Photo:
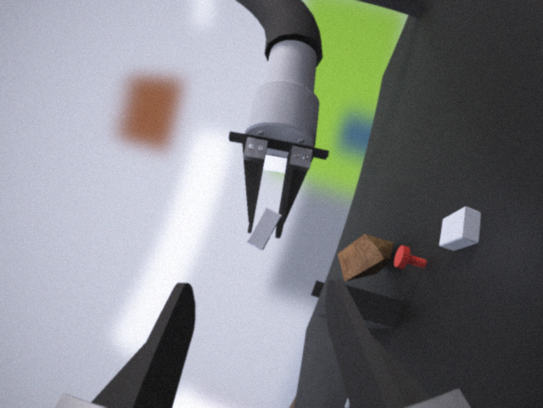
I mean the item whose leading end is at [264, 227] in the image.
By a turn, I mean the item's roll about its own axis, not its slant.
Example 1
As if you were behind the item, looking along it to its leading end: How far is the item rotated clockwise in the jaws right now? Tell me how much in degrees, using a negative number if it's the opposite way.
-19

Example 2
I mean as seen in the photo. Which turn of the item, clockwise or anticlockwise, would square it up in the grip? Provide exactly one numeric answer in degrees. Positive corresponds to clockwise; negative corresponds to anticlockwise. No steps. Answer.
-19
